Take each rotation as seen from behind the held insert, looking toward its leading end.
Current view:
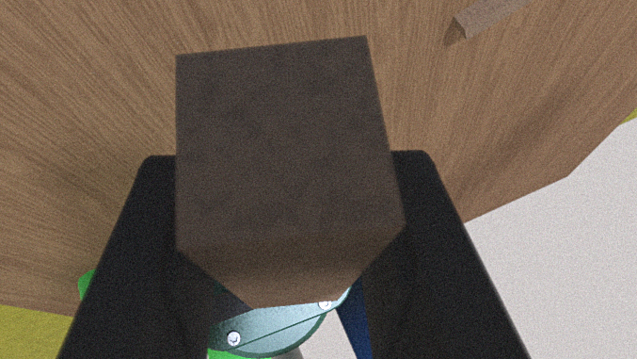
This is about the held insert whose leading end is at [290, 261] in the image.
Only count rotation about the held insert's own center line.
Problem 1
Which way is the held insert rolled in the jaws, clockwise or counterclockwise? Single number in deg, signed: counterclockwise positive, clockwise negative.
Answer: 5
